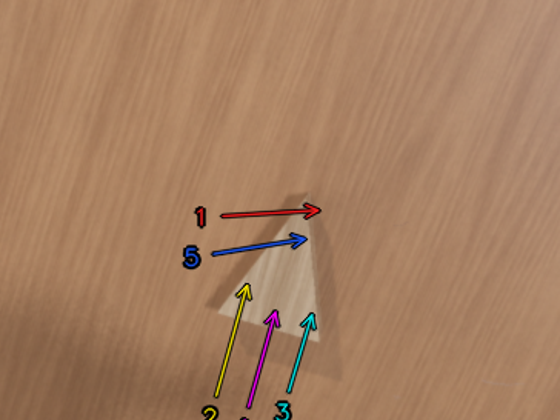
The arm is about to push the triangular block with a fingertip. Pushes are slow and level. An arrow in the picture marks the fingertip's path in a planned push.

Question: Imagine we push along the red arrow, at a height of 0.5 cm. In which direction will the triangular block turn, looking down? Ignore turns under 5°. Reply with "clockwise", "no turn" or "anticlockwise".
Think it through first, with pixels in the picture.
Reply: The push goes from (222, 216) to (317, 210).
In the picture, it goes mostly right.
The center of mass is at (283, 280).
The push's line passes above the center of mass.
Pushing right, above the center of mass, turns it clockwise.
Answer: clockwise
